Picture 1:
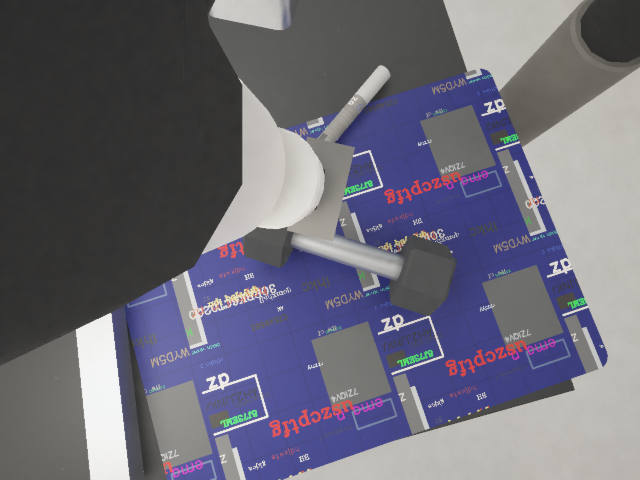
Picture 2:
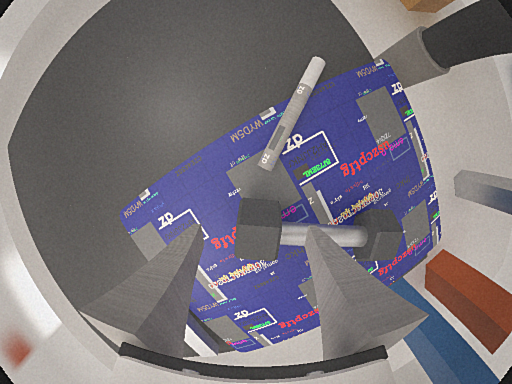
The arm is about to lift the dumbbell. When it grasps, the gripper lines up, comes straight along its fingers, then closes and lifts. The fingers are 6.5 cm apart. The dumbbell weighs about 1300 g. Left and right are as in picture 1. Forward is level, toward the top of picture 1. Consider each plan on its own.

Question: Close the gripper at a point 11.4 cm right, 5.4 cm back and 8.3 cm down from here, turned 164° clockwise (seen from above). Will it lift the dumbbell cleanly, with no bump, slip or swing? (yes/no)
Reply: no

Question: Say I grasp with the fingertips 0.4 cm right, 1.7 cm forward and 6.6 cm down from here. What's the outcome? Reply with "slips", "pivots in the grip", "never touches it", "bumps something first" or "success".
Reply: never touches it
